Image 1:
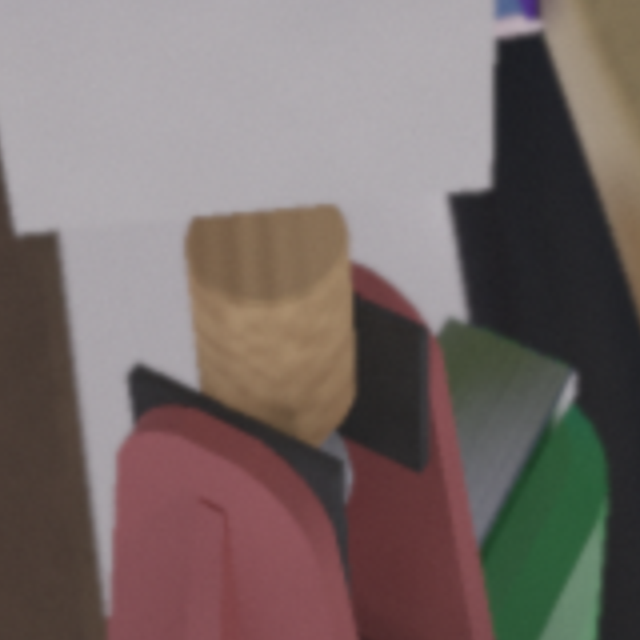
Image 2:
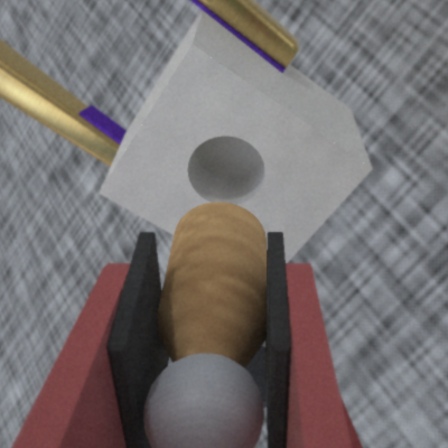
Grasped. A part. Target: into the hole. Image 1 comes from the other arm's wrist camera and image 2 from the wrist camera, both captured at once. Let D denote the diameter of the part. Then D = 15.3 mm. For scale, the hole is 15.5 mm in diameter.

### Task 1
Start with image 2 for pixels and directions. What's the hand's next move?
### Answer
It's lined up and straight, so guide it straight in.

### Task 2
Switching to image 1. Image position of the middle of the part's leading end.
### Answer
[266, 237]

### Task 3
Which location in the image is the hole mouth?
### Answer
[252, 40]

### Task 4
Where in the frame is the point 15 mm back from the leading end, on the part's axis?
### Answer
[274, 342]

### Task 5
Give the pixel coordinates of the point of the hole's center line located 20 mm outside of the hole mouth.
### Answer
[264, 202]

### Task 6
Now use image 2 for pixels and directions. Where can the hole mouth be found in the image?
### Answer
[226, 172]

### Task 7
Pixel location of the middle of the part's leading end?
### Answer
[220, 240]

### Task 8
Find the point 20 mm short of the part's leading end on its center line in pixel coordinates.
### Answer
[213, 320]

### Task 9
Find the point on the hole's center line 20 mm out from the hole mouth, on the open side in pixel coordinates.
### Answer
[221, 225]

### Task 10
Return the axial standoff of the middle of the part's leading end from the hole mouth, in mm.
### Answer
24.7

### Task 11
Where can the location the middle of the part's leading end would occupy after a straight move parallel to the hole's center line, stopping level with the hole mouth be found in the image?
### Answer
[226, 172]

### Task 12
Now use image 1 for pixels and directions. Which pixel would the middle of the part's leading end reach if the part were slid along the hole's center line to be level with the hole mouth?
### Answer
[251, 39]
